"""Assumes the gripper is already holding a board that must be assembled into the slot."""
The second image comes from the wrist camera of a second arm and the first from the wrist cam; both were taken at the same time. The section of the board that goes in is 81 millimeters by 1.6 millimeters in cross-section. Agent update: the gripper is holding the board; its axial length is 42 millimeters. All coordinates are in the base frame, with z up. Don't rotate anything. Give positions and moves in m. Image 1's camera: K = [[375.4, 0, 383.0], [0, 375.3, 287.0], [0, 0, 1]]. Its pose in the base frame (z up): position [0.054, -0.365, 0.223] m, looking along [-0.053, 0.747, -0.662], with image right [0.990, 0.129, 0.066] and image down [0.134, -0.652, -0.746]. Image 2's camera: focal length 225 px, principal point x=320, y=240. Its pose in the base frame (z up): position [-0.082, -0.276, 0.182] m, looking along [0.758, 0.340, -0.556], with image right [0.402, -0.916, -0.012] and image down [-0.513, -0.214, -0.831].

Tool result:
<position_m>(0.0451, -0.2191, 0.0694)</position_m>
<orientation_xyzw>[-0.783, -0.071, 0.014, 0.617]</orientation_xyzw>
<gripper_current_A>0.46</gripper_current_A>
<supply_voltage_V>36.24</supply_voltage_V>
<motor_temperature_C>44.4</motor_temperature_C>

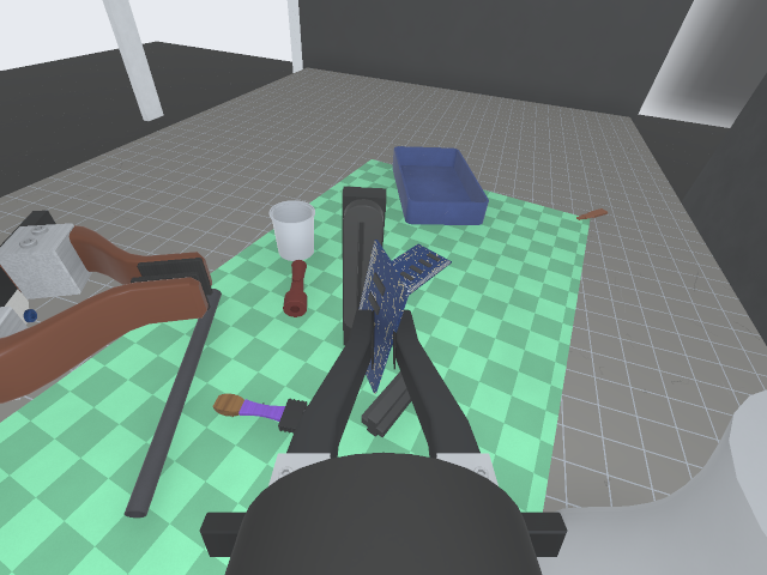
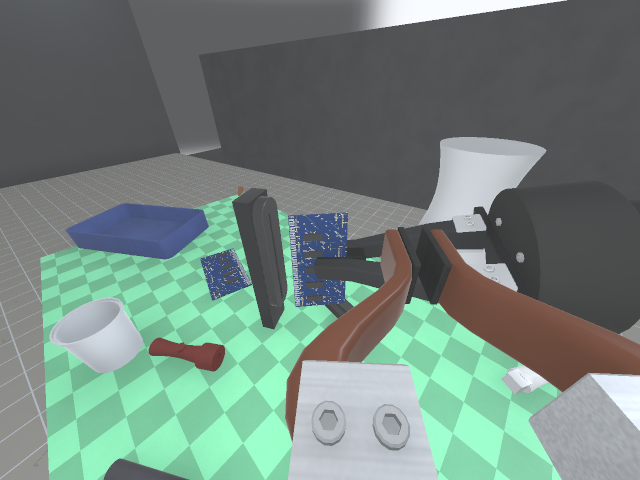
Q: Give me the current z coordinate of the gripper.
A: 0.0694
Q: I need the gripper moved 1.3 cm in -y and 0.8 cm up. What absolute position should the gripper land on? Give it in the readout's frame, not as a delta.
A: (0.0451, -0.2321, 0.0774)
